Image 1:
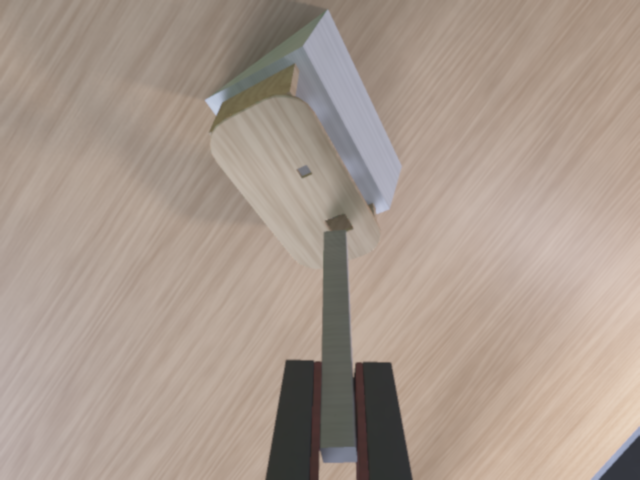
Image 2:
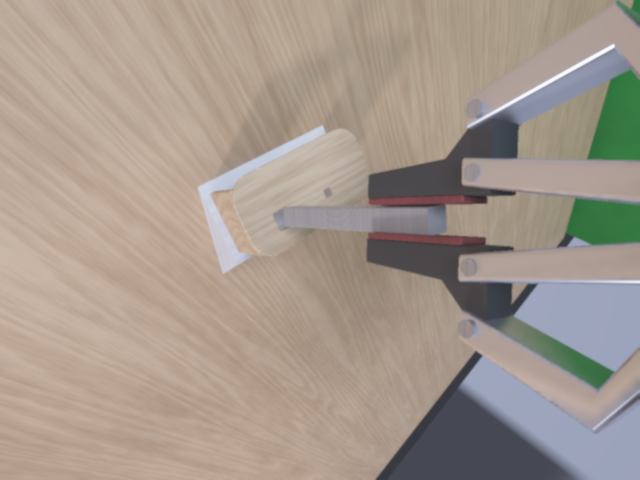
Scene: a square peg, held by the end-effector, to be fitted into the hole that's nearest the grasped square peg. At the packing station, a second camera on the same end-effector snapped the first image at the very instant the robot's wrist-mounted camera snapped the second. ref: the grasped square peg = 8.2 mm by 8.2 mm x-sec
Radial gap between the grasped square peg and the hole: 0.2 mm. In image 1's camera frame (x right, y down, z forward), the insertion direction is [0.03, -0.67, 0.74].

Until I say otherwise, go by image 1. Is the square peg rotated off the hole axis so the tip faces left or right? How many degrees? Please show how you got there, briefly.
Tip at (335,239)
50 mm back along its center line: (337,355)
If it were straight, that would be at (335,358)
The difference has a component of 1.6 px right
At about 3.55 px/mm, that's 1.6 / 3.55 = 0.5 mm
Its back end leans asin(0.5 / 50) = 1° that way, so its tip points left
=> 1 degree left
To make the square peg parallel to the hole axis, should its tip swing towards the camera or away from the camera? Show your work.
If it were straight, the square peg would be seen about 42° from end-on
It's seen about 41° from end-on
Its back end leans 42 - 41 = 1° towards the camera, so its tip points away from the camera
=> towards
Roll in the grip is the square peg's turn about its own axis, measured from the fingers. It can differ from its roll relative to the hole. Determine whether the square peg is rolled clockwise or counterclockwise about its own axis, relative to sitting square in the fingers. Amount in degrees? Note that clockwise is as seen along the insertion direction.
7 degrees counterclockwise
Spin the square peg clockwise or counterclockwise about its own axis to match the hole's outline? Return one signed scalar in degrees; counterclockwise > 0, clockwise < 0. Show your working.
Across its tip, its midline runs from (324,240) to (346,238)
Matched to the hole, that would run from (325,243) to (345,235)
So it's rolled about 22° clockwise
=> 22
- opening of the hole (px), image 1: (338,225)
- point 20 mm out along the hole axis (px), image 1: (339,262)
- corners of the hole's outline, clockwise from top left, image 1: (323,221), (344,213), (353,229), (333,236)
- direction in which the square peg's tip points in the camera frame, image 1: [0.02, -0.65, 0.76]
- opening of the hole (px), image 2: (284,218)
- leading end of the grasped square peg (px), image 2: (291,215)
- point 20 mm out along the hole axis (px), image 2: (309,219)
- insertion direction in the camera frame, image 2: [-0.57, -0.05, 0.82]
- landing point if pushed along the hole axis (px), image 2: (283,215)
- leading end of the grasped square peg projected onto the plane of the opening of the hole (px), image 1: (335,226)
